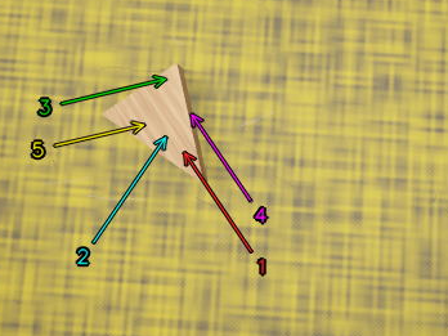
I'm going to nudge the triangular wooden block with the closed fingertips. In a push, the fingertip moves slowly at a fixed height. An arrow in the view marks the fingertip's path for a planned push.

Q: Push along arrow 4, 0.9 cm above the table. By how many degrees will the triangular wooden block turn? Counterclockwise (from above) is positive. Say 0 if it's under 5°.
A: 0
